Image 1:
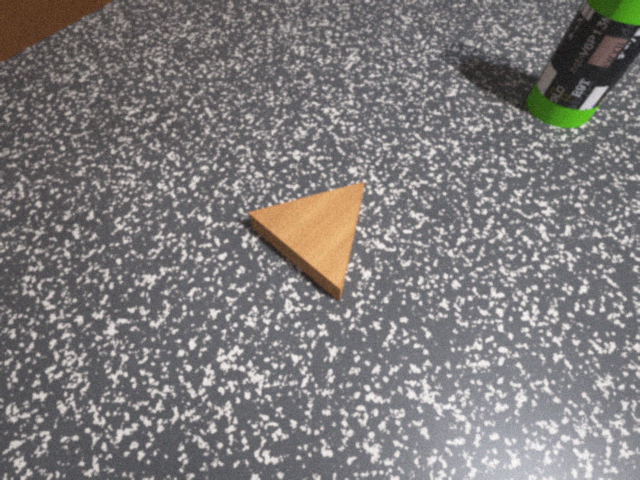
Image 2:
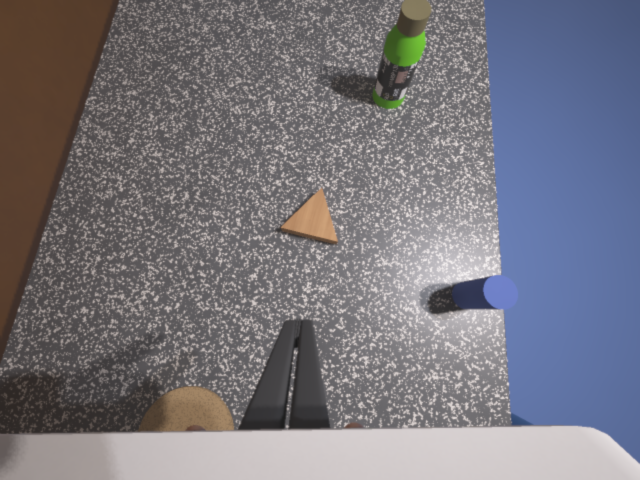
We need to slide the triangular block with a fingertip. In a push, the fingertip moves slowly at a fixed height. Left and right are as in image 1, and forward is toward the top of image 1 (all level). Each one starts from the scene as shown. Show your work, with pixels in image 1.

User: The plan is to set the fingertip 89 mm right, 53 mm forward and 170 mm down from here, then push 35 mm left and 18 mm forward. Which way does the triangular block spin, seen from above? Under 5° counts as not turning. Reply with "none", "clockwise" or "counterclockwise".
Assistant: Center of mass: [317, 232]
Path: [390, 301] to [318, 268]
Looking along the push, its line passes 18 mm left of the center of mass.
Pushing on the left turns it clockwise.
Answer: clockwise

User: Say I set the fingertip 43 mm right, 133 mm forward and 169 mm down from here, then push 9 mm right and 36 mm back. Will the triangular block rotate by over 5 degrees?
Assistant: Center of mass: [317, 232]
Path: [301, 176] to [316, 225]
Looking along the push, its line passes 1 mm left of the center of mass.
That leaves almost no lever to turn it.
Answer: No

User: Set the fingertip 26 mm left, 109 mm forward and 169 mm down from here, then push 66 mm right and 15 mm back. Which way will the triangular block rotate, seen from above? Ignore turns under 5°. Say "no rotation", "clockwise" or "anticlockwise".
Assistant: Center of mass: [317, 232]
Path: [179, 208] to [293, 230]
Looking along the push, its line passes 1 mm right of the center of mass.
That leaves almost no lever to turn it.
Answer: no rotation
